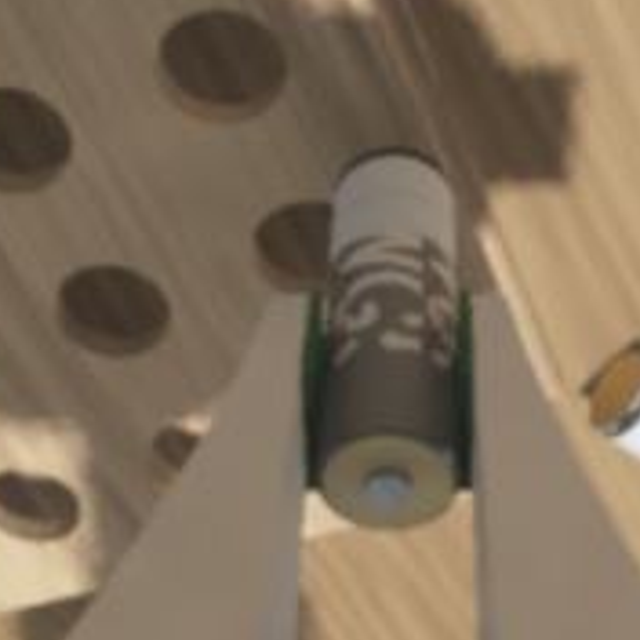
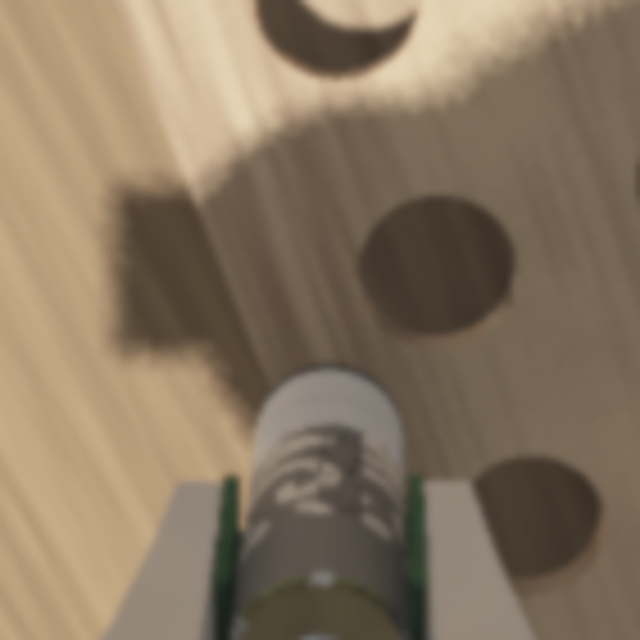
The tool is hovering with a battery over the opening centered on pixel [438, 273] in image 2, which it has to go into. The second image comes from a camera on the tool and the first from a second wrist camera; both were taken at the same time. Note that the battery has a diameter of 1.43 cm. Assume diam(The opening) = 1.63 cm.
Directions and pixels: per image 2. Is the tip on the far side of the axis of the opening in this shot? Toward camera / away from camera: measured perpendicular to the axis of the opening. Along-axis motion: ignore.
Yes
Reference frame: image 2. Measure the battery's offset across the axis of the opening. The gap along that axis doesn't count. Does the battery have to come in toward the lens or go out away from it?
in
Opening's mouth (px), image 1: (312, 251)
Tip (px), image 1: (394, 194)
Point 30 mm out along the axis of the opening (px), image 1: (299, 405)
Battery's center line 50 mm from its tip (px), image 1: (387, 483)
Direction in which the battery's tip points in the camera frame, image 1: [0.00, -0.65, 0.76]
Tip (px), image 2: (329, 429)
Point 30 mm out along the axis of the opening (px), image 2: (450, 370)
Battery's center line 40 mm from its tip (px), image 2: (322, 604)
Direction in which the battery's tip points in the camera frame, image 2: [0.00, -0.41, 0.91]
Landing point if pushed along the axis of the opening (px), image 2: (330, 404)
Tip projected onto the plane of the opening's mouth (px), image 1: (394, 161)
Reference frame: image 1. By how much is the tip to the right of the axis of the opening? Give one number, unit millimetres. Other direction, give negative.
9.9
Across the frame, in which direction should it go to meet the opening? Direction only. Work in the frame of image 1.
left
